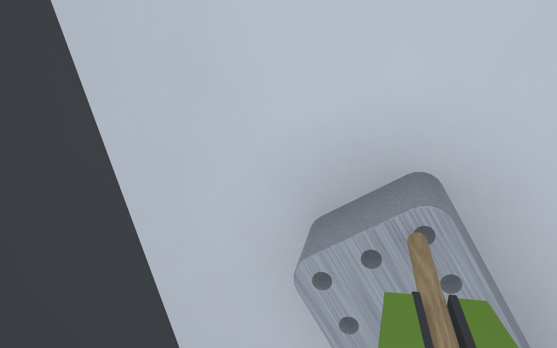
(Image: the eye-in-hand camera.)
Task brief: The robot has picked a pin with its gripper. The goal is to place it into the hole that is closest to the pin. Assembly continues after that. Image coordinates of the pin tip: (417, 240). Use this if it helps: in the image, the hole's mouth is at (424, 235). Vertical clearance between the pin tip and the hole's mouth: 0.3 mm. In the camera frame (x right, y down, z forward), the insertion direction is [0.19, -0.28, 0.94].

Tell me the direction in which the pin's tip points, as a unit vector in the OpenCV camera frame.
[0.15, -0.25, 0.96]
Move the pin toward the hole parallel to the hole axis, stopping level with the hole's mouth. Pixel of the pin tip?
(416, 240)
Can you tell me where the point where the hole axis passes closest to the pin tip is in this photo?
(424, 236)
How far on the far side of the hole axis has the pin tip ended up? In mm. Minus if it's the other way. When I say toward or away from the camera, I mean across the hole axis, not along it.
1.3
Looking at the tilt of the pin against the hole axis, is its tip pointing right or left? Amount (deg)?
3° left
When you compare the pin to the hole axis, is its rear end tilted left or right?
Right
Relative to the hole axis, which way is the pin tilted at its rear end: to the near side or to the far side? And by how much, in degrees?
1° to the near side
